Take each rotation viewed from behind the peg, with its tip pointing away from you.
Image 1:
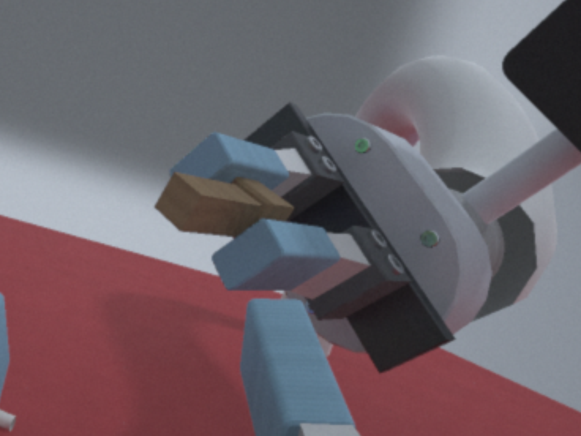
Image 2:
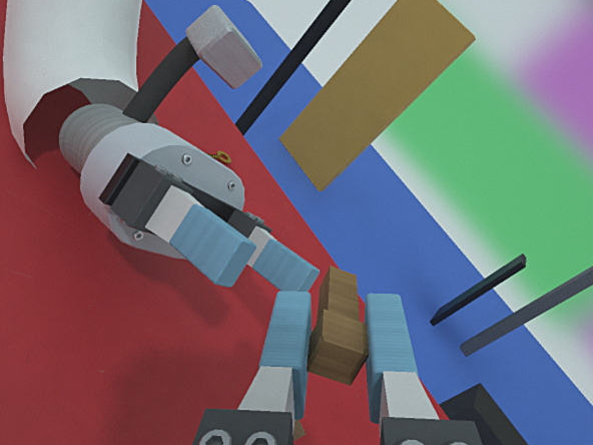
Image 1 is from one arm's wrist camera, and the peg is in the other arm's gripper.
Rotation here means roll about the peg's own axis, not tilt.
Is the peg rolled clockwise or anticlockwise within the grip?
clockwise
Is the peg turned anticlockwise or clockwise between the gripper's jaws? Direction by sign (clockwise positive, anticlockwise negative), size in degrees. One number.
+22
